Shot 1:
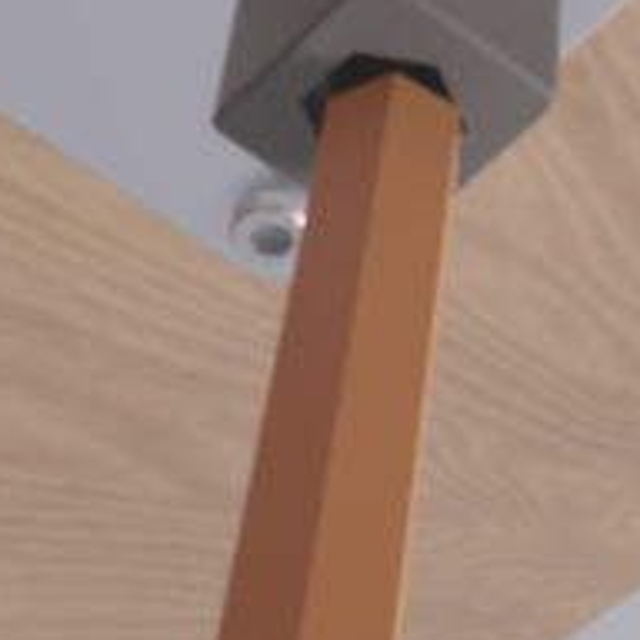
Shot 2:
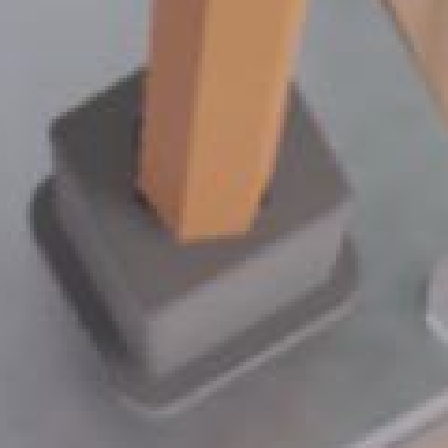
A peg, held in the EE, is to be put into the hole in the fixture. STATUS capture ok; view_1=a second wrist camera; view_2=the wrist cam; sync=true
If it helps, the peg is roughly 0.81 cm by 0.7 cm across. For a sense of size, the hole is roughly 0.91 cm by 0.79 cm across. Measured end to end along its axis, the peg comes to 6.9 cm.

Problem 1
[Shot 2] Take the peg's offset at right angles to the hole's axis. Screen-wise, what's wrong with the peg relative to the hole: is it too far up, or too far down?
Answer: It's too far down on the screen.
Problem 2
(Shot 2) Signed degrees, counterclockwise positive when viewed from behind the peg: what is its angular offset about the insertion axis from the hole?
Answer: -21.8
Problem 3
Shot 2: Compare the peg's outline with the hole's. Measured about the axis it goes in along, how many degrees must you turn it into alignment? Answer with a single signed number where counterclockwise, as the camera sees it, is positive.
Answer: +21.8 degrees
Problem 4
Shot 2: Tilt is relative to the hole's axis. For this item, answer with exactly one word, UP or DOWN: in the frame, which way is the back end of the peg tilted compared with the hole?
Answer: UP
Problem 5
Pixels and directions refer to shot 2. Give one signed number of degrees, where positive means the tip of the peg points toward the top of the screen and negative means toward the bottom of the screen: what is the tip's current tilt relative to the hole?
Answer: -6.1
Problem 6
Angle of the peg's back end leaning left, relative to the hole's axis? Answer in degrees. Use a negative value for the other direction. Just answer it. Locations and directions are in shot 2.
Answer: -1.5
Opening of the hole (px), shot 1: (383, 115)
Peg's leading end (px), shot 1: (392, 136)
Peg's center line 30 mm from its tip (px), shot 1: (333, 497)
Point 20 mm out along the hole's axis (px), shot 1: (351, 372)
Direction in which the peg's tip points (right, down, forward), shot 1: [0.04, -0.46, 0.89]
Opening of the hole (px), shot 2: (201, 162)
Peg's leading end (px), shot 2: (204, 178)
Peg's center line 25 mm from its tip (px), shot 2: (228, 13)
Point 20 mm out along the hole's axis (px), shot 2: (209, 73)
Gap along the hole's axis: 0.6 mm
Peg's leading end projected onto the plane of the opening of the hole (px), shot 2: (204, 180)
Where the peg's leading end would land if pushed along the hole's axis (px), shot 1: (393, 129)
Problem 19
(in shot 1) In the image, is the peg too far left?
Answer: No
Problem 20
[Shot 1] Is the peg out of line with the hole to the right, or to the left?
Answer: right
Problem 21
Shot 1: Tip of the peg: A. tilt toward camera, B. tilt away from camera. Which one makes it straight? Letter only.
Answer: A
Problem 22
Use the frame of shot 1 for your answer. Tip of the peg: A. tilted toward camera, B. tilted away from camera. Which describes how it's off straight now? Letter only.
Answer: B
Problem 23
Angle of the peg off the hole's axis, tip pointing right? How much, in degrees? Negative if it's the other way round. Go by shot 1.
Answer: 1.4
